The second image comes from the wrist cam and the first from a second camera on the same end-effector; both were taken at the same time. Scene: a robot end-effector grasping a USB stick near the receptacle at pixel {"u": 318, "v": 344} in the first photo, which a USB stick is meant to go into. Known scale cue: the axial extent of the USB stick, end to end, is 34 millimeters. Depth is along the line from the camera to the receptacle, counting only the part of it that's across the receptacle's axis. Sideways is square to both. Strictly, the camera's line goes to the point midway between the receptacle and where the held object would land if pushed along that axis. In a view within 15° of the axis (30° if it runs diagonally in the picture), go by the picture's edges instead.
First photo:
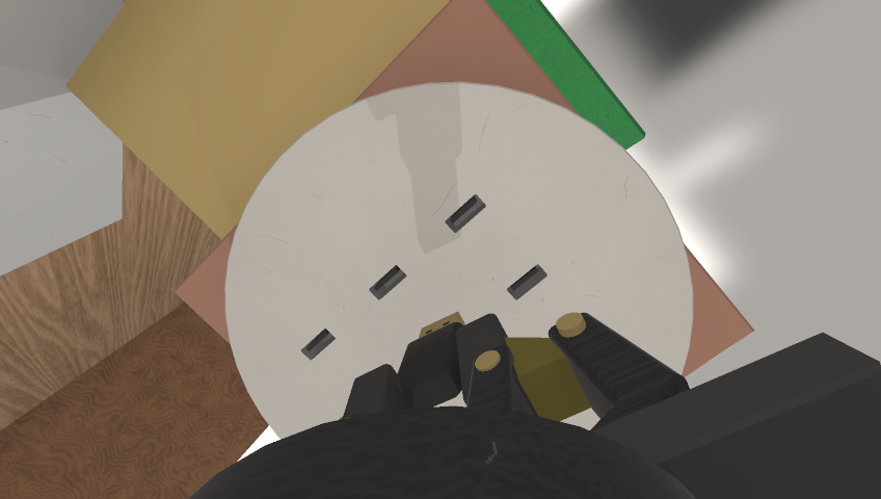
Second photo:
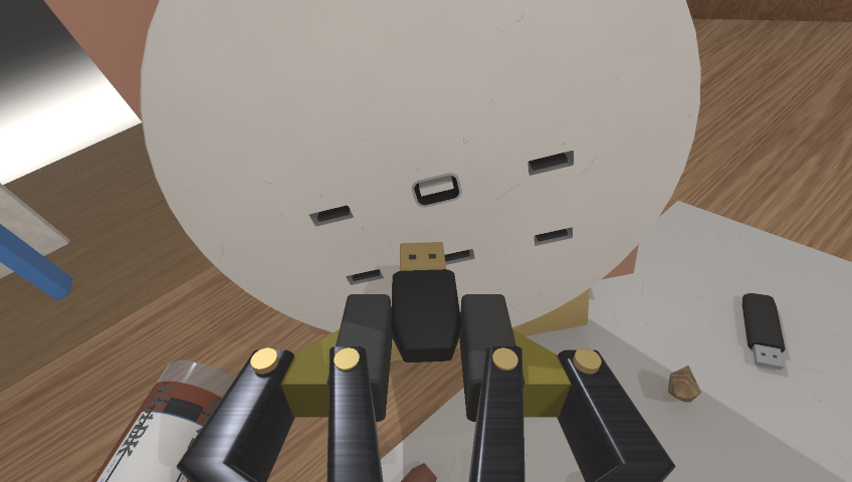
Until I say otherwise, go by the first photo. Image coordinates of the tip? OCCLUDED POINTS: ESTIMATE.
(443, 326)
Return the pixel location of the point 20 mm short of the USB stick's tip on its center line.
(436, 360)
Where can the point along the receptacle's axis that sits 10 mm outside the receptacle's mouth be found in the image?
(305, 360)
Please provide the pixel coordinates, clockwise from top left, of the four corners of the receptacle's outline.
(300, 350), (325, 328), (336, 338), (310, 360)
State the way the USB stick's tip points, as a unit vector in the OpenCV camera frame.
[0.08, -0.21, 0.97]
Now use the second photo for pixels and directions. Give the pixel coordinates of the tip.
(421, 247)
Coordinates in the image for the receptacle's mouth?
(553, 236)
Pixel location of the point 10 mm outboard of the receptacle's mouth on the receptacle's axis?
(563, 258)
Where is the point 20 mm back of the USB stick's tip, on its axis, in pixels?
(425, 304)
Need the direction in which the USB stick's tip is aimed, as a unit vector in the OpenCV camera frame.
[-0.05, -0.69, 0.73]
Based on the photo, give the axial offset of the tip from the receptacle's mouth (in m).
0.0119 m
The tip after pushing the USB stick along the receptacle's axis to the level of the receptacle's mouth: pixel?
(420, 221)
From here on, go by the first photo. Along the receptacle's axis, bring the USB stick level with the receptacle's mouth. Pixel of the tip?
(445, 310)
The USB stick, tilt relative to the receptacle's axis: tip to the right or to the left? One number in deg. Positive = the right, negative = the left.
1
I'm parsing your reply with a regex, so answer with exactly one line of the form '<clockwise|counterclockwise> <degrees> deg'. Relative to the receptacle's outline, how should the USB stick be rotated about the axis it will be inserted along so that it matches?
counterclockwise 14 deg
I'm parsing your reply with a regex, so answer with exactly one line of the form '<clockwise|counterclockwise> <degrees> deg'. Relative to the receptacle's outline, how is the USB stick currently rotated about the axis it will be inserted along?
clockwise 14 deg
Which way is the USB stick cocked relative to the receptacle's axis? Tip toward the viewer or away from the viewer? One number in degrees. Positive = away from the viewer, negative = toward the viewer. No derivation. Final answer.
1
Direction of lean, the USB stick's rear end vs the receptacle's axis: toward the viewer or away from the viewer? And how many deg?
Toward, 1°
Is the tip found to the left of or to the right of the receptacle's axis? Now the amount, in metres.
Right, 0.0313 m
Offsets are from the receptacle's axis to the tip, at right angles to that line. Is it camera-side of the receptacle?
Yes.
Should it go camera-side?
No.
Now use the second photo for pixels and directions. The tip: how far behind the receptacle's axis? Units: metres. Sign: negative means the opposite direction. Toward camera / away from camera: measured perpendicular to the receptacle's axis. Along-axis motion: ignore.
-0.0209
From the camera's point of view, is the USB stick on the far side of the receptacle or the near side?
The near side
